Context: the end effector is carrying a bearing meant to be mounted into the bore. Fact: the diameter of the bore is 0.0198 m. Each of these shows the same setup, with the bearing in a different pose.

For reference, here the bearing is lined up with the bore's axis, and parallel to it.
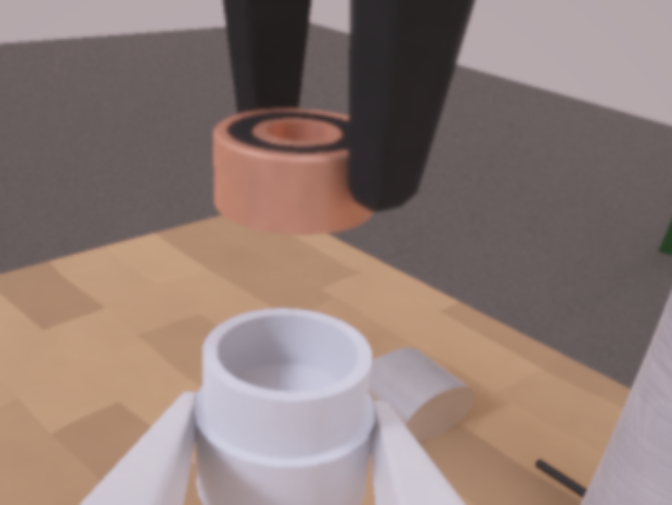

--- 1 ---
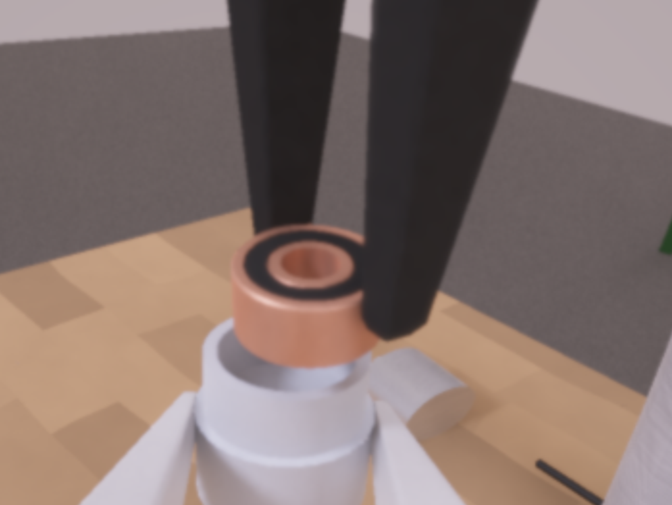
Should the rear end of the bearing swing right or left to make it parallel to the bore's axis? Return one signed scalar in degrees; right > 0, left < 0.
1

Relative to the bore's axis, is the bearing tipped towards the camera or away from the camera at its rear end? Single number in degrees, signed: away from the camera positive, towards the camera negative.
-6

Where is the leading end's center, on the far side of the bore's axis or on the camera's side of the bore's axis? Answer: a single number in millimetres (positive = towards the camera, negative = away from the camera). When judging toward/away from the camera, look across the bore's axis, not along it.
4

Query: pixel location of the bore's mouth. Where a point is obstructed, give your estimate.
(287, 350)

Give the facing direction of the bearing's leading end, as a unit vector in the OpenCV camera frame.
[-0.01, 0.76, 0.65]

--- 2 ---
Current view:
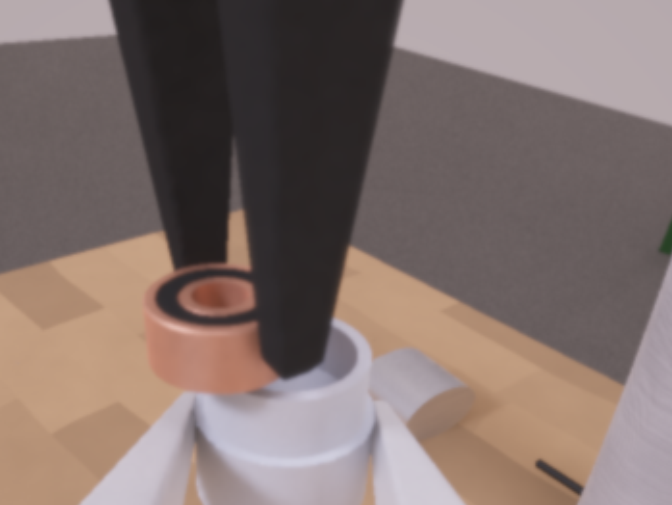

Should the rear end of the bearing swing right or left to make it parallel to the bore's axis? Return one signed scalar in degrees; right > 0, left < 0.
1

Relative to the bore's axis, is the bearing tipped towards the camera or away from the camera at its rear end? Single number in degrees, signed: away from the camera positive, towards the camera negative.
1

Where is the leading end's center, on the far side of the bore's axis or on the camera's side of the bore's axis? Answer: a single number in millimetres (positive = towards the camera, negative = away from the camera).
4

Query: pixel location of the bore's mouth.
(287, 350)

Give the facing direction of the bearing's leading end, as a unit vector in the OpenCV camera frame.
[-0.02, 0.84, 0.54]

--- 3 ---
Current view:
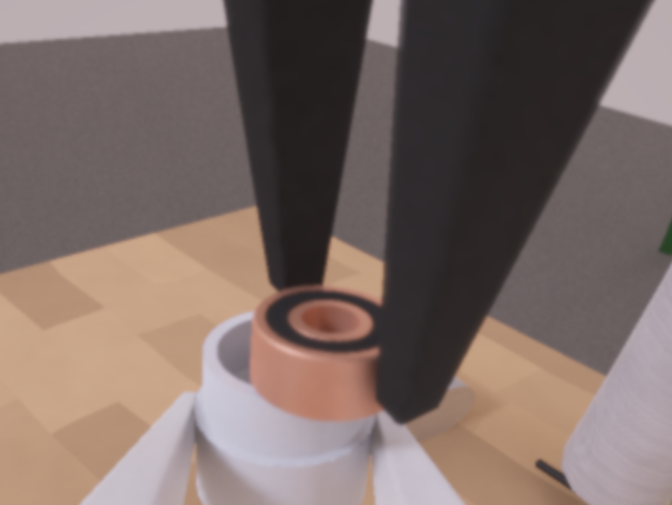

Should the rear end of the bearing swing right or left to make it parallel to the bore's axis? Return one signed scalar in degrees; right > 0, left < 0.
-1

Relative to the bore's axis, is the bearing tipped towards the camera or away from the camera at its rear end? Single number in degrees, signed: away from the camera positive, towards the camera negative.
2

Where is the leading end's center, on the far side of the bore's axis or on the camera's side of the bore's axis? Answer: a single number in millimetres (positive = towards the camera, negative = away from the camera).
7

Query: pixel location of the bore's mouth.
(287, 350)

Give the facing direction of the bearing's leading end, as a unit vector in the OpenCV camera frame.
[-0.06, 0.84, 0.54]

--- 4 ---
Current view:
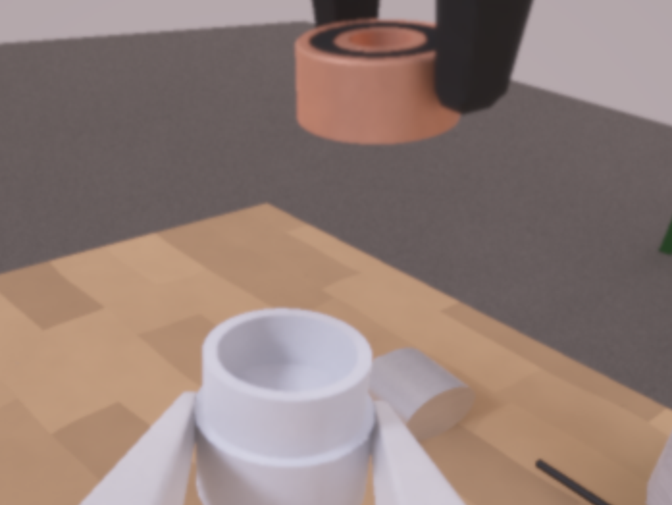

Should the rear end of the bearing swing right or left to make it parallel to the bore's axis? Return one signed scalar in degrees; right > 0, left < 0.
4

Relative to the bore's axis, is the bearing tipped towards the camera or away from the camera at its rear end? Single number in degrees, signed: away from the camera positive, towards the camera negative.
-4

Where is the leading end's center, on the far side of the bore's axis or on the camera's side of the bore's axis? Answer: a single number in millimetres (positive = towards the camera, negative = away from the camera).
-6

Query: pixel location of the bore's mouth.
(287, 350)

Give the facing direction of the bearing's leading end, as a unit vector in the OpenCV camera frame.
[0.04, 0.79, 0.61]

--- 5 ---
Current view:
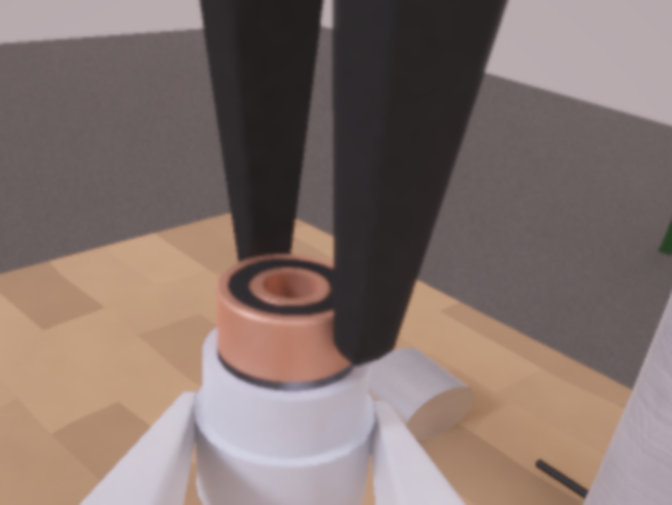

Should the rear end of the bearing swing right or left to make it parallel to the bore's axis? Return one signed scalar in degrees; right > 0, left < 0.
0

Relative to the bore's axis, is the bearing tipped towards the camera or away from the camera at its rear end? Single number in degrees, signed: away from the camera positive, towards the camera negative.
0

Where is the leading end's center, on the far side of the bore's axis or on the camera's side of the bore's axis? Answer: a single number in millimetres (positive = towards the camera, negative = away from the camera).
0

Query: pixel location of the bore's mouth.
(287, 350)

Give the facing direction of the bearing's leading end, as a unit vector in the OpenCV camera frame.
[-0.04, 0.83, 0.56]

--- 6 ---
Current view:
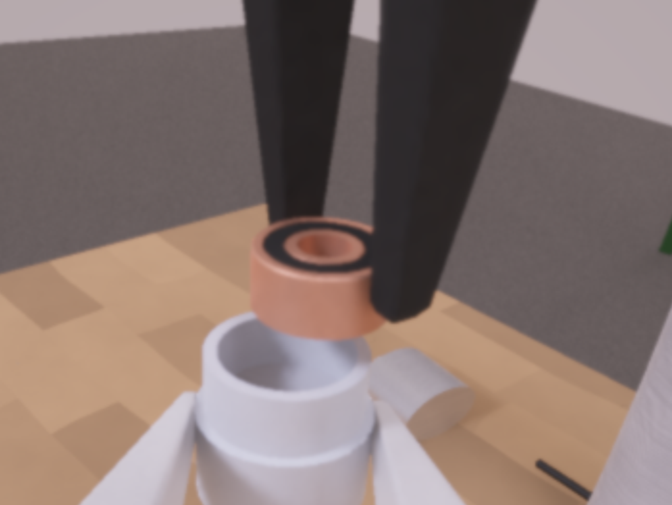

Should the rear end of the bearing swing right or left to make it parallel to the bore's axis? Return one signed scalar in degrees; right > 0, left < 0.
0

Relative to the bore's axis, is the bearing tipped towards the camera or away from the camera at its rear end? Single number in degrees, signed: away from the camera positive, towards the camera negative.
0

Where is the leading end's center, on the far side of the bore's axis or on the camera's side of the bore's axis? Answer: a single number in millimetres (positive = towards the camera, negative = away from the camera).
-3

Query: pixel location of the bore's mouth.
(287, 350)

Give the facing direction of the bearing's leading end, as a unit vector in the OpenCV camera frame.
[-0.03, 0.83, 0.56]

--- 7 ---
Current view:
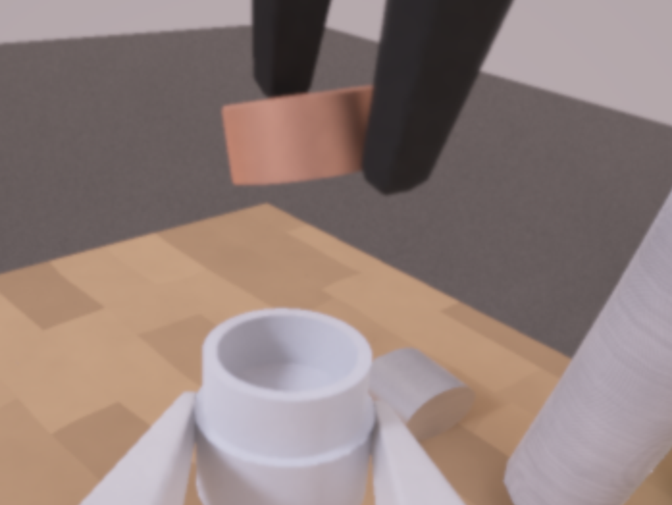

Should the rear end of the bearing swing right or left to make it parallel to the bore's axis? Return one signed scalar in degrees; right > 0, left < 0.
10

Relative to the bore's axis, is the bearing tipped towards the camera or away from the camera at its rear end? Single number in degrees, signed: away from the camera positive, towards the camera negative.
14

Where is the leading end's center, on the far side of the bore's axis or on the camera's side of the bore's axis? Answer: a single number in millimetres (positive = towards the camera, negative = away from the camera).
-1

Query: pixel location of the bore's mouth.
(287, 350)

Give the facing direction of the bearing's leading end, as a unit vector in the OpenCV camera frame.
[0.13, 0.93, 0.34]
